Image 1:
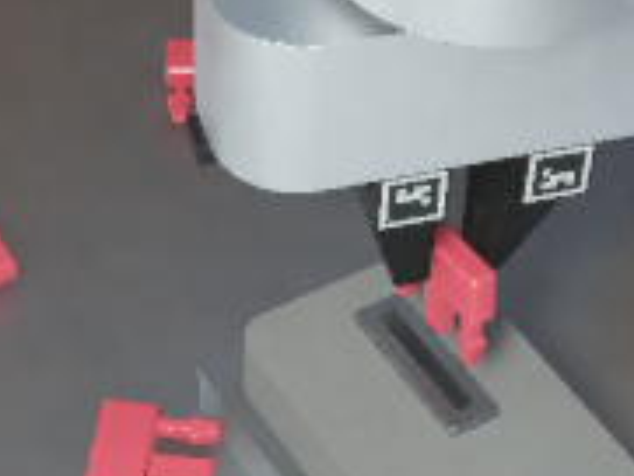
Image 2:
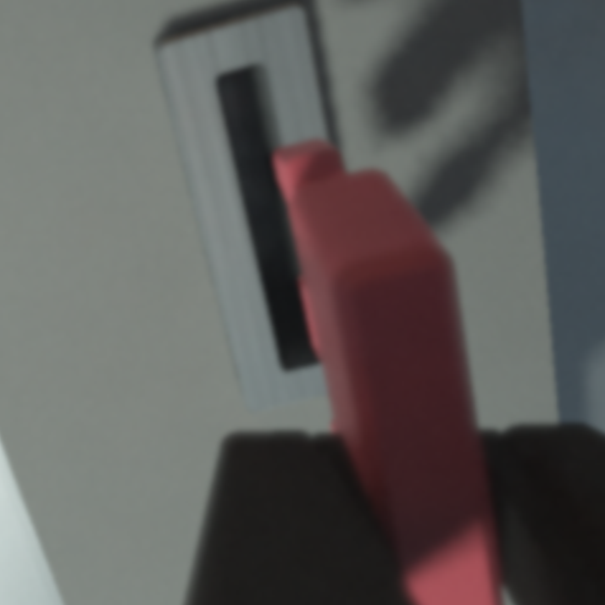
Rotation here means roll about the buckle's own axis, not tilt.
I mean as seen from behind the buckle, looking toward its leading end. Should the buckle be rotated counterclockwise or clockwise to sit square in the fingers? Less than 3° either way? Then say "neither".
clockwise
